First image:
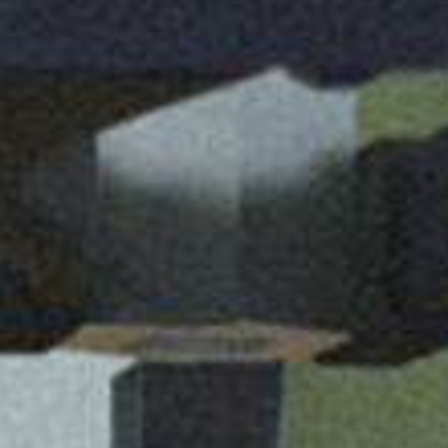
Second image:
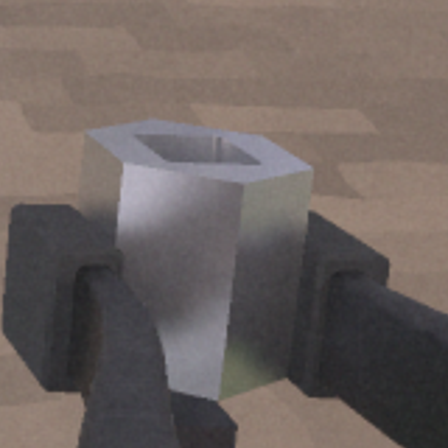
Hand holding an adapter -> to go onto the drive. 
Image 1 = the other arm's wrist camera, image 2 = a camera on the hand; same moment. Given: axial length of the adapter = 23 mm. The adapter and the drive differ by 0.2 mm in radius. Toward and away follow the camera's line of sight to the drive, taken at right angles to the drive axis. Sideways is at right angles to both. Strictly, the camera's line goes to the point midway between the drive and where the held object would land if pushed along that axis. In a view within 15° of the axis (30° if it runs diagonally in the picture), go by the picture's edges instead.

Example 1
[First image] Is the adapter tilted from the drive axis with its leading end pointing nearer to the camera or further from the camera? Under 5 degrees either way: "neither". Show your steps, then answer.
Leading end at (195, 345)
10 mm back along its center line: (197, 218)
If it were straight, that would be at (196, 219)
The difference has a component of 0.5 px nearer to the camera
At about 2.66 px/mm, that's 0.5 / 2.66 = 0.2 mm
Its back end leans asin(0.2 / 10) = 1° that way, so its leading end points further from the camera
Answer: neither
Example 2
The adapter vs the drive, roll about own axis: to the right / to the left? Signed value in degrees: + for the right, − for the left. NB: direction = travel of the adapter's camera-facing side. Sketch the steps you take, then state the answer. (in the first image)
Across its leading end, its midline runs from (65, 340) to (328, 349)
Matched to the drive, that would run from (65, 340) to (329, 349)
So it's rolled about 1° to the right
Answer: 1
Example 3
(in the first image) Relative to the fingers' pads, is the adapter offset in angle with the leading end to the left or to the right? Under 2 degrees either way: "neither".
neither
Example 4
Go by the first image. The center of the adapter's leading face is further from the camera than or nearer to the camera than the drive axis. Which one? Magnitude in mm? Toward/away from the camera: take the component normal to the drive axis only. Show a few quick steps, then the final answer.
The first image: leading end at (195, 345), drive at (188, 371)
The second image: leading end at (172, 354), drive at (174, 404)
Let g be the gap along the axis, d the offset away from the first image's camera, and s the offset to the right in the first image
s ≈ 0.5 mm
In the first image it looks 2.1 mm out along the axis: 0.99 g - 0.14 d = 2.1
In the second image it looks 5.1 mm out along the axis: 0.92 g + 0.39 d + 0.08 s = 5.1
Solving: g = 3.0 mm, d = 6.0 mm
Answer: 6.0 mm further
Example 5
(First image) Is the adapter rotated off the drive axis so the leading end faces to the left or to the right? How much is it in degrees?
0 degrees
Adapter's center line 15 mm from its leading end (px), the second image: (187, 221)
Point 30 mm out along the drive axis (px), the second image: (202, 123)
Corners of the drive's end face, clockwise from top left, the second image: (112, 382), (201, 385), (240, 427), (145, 424)
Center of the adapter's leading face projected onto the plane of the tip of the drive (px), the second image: (169, 380)
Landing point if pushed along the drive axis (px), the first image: (195, 382)
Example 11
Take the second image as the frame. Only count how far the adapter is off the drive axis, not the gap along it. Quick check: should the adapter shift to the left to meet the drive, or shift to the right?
It should shift to the right.
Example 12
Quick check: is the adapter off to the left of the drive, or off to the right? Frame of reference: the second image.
It's off to the left.
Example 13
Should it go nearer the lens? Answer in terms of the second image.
Yes
